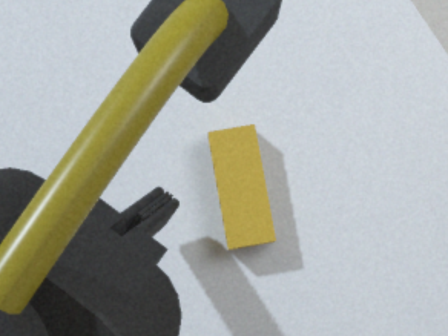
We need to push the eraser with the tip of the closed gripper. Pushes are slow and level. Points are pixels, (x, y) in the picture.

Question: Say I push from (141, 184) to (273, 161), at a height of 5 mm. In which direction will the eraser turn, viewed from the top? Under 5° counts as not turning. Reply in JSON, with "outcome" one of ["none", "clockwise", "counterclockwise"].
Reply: {"outcome": "clockwise"}
